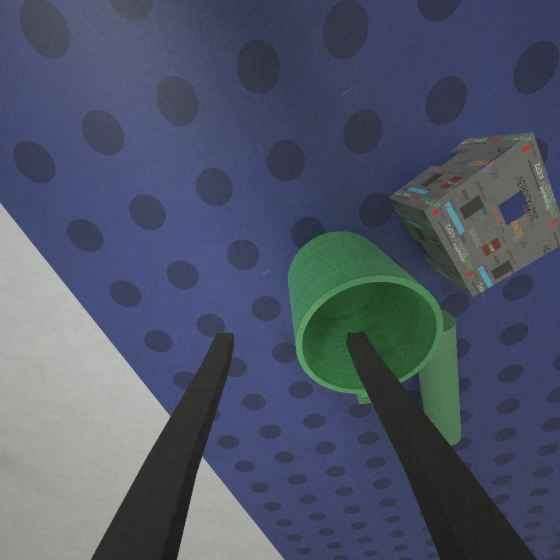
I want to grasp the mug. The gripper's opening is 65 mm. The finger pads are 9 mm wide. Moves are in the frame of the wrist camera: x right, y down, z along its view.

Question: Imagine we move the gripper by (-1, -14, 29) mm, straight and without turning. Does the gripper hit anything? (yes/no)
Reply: no
